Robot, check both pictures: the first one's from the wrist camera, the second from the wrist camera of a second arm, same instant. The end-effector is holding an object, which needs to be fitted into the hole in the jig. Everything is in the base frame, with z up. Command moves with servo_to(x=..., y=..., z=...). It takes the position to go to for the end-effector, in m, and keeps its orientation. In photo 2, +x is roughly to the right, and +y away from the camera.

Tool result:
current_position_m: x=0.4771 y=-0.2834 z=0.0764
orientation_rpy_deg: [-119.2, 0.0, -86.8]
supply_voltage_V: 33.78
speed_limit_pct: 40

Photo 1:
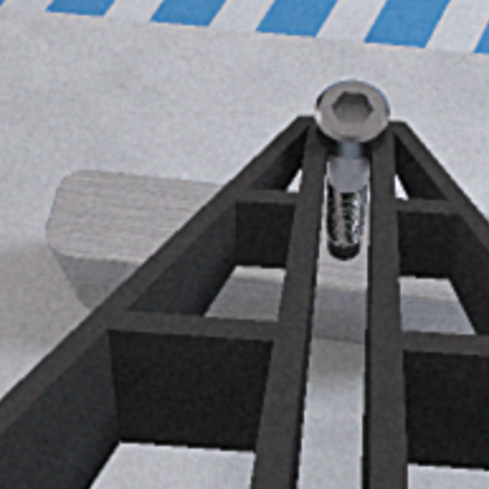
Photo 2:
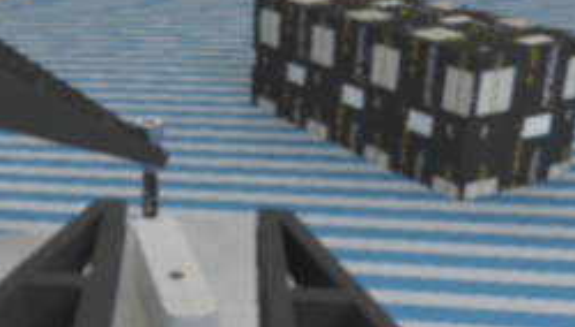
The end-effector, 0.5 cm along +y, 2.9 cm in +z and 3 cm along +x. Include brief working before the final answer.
Now at x=0.4771 y=-0.2834 z=0.0764
Move by x=0.0300 y=0.0050 z=0.0290
x: 0.4771 + 0.0300 = 0.5071
y: -0.2834 + 0.0050 = -0.2784
z: 0.0764 + 0.0290 = 0.1054
So: servo_to(x=0.5071, y=-0.2784, z=0.1054)
